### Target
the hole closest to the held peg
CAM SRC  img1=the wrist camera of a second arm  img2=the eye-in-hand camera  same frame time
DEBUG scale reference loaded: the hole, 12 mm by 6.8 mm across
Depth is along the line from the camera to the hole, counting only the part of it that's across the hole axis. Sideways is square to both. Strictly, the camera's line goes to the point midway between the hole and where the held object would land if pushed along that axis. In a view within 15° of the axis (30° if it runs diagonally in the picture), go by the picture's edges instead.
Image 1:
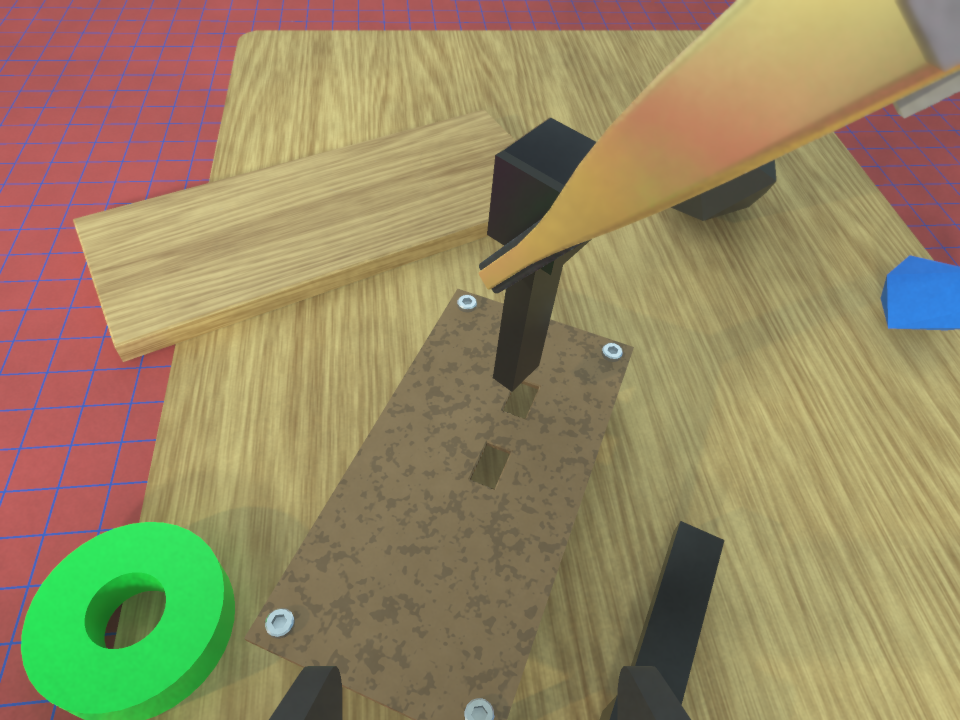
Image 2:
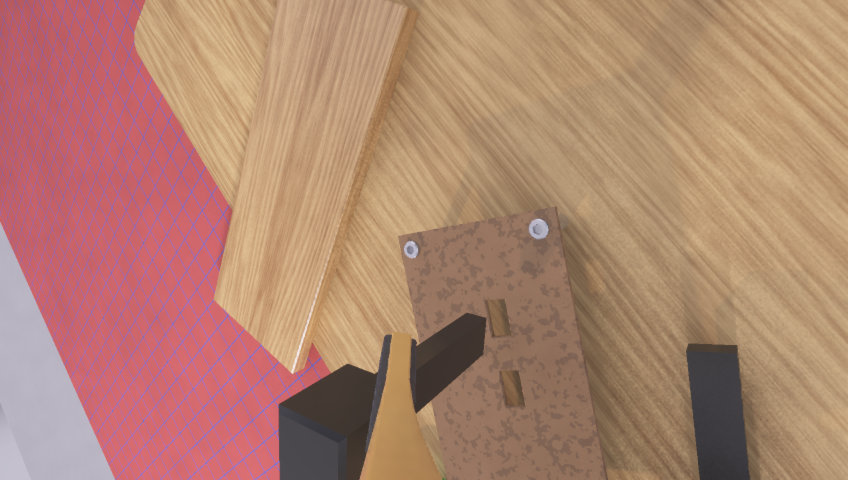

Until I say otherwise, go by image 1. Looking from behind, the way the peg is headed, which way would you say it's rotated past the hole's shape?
Clockwise.
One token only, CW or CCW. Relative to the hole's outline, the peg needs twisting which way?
CCW
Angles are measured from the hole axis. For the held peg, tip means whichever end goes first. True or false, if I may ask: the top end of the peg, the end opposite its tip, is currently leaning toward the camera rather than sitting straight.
True
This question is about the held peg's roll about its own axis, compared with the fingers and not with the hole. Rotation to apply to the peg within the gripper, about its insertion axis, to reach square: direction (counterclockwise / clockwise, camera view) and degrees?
clockwise, 9°
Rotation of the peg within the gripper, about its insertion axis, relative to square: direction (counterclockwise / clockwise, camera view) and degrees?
counterclockwise, 9°
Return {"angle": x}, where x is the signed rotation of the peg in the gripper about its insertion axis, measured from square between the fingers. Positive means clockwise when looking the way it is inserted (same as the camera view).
{"angle": -9}
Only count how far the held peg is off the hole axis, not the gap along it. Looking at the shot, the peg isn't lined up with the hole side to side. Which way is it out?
Left
